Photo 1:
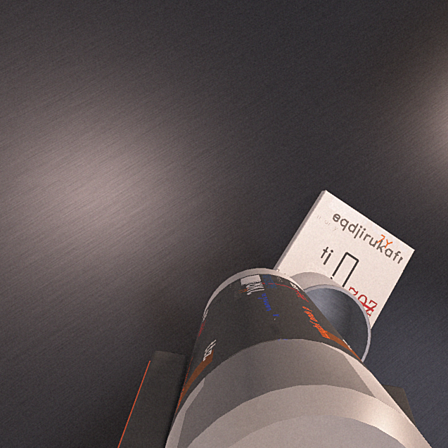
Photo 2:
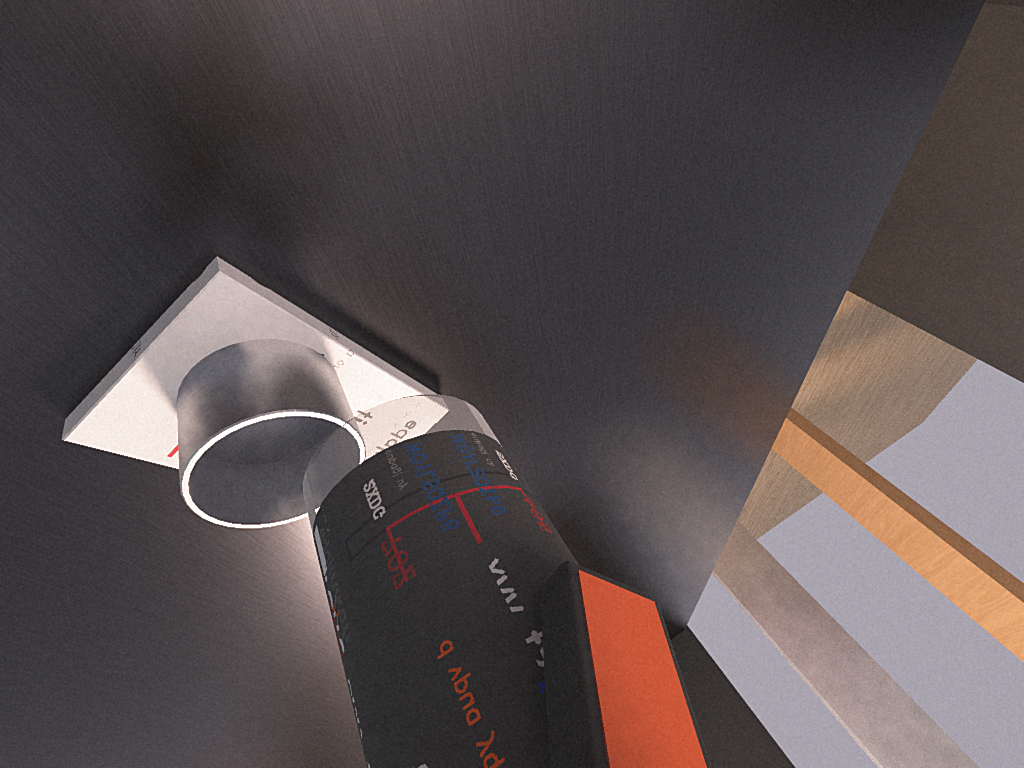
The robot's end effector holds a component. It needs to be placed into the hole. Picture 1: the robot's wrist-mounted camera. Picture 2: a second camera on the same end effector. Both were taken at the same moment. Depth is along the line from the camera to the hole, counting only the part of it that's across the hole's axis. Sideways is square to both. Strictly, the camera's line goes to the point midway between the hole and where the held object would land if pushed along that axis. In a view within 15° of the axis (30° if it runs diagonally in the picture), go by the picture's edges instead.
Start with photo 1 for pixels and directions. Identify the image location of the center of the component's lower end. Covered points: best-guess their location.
(258, 322)

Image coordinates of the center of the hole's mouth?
(324, 335)

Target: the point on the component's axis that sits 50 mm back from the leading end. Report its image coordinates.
(278, 423)

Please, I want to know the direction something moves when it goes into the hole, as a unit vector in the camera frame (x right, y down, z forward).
[-0.13, 0.10, 0.99]

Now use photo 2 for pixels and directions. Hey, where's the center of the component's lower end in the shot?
(400, 459)

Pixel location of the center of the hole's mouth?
(282, 473)

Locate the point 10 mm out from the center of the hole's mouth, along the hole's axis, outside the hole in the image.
(289, 505)

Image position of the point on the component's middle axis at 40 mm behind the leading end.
(490, 665)

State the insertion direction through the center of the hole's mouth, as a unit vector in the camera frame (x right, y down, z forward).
[-0.48, -0.62, 0.63]

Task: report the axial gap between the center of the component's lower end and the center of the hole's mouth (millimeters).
26.3 mm

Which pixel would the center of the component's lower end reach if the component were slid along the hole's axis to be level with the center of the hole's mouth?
(362, 376)

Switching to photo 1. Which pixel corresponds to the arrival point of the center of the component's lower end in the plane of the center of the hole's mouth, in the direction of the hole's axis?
(253, 301)

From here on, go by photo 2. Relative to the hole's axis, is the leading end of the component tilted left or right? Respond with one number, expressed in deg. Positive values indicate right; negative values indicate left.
1

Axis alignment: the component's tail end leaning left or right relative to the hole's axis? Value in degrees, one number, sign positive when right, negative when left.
-1

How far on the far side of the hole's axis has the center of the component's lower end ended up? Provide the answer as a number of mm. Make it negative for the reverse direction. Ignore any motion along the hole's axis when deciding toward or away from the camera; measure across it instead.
-23.0

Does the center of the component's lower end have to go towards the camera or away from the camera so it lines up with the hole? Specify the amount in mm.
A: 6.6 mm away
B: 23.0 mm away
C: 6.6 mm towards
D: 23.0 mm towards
B

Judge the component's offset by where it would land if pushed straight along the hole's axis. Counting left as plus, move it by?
23.3 mm

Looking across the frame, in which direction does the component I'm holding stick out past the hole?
To the right.

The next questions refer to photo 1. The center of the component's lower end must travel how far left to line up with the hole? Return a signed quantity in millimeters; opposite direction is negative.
-19.2

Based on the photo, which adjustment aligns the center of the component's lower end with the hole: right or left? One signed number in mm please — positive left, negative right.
-19.2
